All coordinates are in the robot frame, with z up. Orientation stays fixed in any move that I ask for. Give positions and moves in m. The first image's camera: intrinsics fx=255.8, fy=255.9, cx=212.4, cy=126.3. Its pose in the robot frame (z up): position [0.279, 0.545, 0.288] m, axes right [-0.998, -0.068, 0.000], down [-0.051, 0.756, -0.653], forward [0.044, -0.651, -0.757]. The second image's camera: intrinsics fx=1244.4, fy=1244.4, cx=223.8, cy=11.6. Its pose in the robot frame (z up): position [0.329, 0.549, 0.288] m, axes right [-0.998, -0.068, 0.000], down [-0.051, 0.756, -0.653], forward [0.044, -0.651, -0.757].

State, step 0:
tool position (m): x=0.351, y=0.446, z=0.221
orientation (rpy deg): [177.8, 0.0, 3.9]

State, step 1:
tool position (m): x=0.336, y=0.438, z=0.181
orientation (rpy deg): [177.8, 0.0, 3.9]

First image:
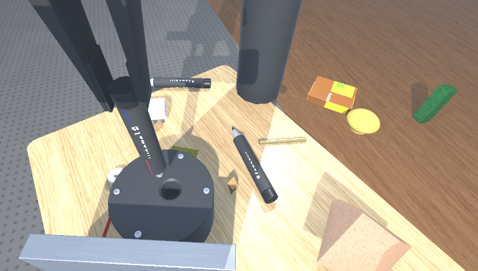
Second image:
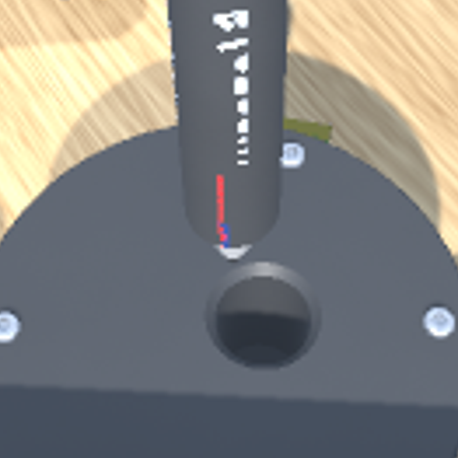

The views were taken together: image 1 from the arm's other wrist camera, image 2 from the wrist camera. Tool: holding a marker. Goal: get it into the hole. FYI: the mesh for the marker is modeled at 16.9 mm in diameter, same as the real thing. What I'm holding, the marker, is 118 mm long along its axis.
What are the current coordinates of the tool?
x=0.336, y=0.438, z=0.181
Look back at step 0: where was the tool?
x=0.351, y=0.446, z=0.221
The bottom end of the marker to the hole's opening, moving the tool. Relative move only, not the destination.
x=-0.006, y=-0.001, z=-0.023
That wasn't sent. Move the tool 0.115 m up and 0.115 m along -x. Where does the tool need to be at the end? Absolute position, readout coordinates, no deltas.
x=0.221, y=0.438, z=0.296
